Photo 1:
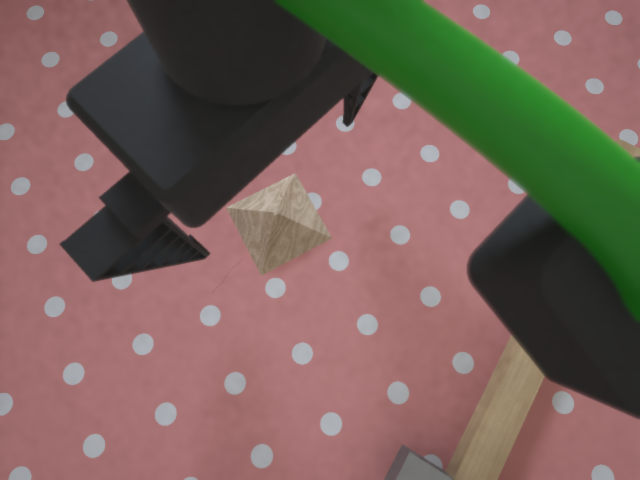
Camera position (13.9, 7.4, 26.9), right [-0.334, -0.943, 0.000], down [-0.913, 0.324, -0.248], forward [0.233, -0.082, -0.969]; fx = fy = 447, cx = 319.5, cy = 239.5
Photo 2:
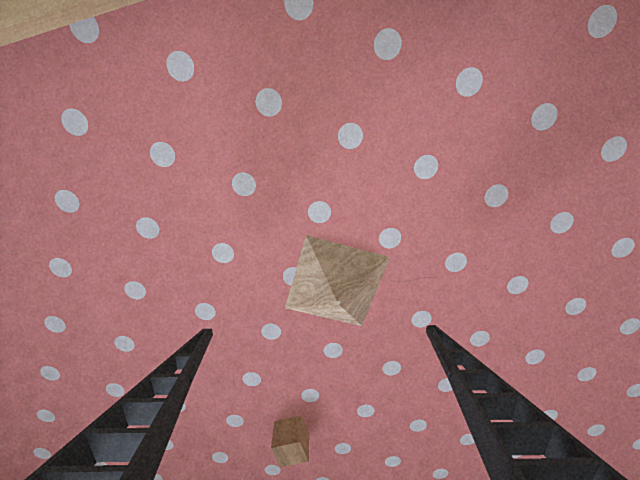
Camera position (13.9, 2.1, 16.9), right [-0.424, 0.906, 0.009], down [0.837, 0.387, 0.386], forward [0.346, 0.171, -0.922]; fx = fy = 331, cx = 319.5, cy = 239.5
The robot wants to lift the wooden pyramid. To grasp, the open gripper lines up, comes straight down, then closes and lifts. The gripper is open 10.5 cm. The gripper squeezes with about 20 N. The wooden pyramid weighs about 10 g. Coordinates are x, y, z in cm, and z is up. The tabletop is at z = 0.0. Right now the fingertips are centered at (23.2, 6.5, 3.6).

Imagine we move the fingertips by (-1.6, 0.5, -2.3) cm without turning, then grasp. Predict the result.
It slips out as the fingers close.

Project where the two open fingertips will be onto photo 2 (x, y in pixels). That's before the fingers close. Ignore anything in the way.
(242, 285) and (436, 282)

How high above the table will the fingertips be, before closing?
1.3 cm

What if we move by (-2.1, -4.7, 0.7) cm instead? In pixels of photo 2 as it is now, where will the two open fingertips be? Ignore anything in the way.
(117, 268) and (364, 264)

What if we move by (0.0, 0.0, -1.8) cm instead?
(222, 310) and (415, 307)
